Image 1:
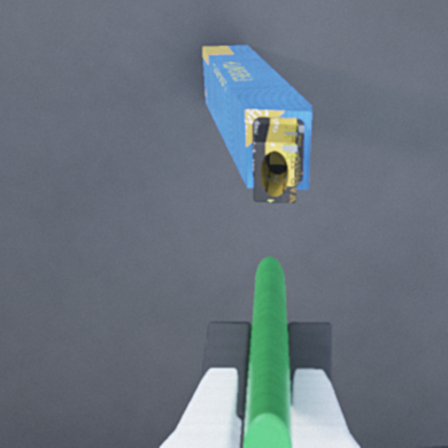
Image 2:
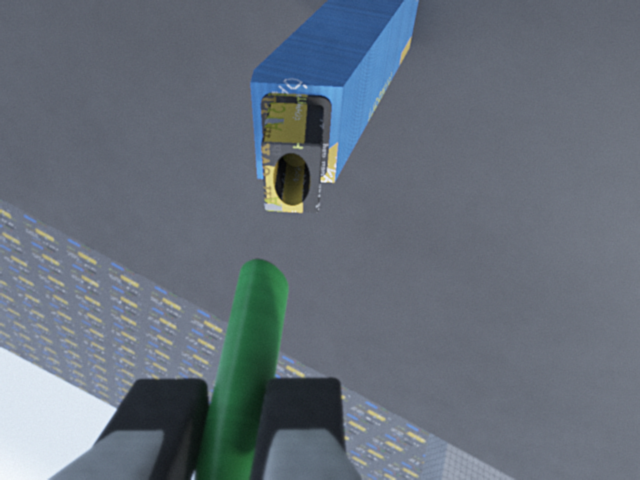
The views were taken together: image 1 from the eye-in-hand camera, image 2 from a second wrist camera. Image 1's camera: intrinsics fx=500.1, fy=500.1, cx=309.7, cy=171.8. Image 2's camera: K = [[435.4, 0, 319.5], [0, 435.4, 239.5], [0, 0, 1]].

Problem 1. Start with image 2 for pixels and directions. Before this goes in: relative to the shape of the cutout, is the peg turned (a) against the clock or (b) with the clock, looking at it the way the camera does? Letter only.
a
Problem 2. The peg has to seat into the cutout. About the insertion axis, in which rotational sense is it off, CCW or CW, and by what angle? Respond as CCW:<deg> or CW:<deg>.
CCW:3
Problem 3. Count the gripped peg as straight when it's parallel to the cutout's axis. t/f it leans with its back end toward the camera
false
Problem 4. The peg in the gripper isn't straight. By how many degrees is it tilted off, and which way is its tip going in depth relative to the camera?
11°, tip toward the camera
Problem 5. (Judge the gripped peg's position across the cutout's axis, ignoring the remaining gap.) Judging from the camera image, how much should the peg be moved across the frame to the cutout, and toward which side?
3 mm toward the right
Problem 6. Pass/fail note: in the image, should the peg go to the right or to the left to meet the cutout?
To the right
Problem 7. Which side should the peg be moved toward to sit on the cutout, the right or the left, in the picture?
right
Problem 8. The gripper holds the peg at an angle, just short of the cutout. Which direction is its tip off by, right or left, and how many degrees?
Right, 3 degrees
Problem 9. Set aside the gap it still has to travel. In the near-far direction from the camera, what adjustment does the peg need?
Move it farther from the camera.
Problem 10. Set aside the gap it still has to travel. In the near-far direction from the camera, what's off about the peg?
It's too near the camera.
